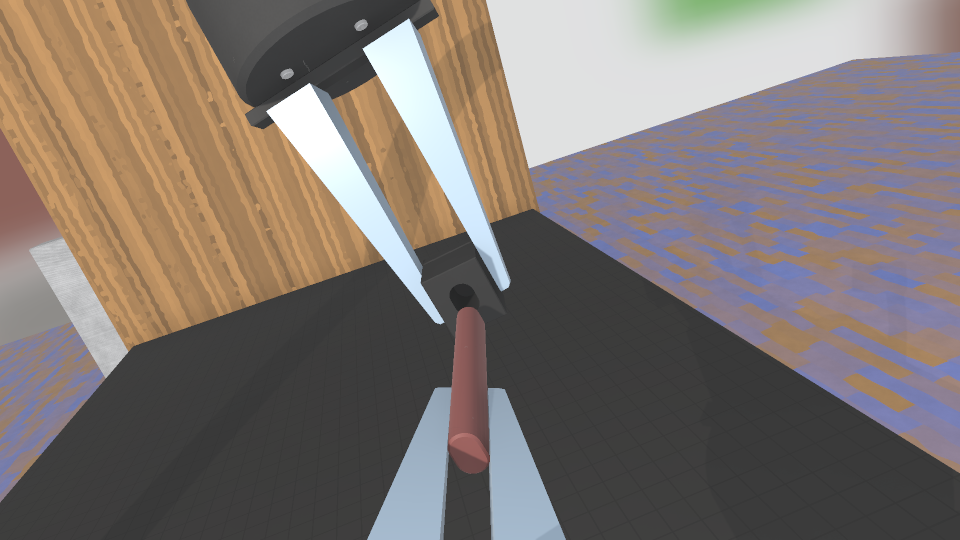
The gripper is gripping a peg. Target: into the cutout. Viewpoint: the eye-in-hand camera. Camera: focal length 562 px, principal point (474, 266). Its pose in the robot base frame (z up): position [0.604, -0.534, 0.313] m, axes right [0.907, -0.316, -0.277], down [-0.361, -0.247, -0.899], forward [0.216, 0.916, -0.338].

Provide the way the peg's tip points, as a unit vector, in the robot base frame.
[0.33, 0.94, -0.01]
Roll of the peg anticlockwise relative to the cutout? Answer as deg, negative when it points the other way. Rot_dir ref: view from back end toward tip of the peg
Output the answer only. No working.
+1.1
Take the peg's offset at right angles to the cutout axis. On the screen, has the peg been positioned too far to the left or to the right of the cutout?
It has been positioned too far to the right.
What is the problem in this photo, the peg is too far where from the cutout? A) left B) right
B
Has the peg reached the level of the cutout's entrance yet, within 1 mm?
No
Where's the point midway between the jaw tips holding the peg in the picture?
(469, 395)
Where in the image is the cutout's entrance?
(464, 299)
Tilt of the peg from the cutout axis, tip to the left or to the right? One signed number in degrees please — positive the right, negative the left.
+2.0
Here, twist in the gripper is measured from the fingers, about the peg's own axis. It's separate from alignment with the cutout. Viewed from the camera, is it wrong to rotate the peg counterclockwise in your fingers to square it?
Yes
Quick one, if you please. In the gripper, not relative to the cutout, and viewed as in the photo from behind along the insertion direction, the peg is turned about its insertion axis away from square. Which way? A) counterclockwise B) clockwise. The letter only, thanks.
A
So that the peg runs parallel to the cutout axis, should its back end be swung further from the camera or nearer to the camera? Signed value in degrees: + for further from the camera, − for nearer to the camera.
+4.1
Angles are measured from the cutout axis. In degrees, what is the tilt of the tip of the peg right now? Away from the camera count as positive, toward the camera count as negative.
+4.1°
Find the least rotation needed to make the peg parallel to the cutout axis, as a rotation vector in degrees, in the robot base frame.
[4, -1, 1]
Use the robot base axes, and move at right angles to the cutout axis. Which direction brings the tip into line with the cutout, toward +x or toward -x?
-x
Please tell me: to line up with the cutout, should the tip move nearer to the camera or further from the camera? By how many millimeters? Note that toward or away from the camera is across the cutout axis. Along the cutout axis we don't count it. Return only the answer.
Nearer, 4.3 mm
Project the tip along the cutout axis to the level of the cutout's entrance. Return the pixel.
(470, 308)
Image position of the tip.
(471, 321)
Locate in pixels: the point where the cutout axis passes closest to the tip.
(465, 311)
